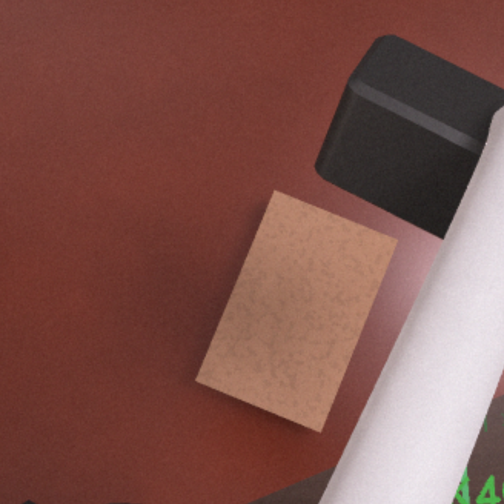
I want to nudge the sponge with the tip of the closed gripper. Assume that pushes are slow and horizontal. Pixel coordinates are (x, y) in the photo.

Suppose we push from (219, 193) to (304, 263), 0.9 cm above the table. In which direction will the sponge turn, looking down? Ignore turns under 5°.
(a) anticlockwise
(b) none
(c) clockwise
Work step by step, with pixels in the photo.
In the photo, it goes mostly right.
The center of mass is at (297, 311).
The push's line passes above the center of mass.
Pushing right, above the center of mass, turns it clockwise.
Answer: c
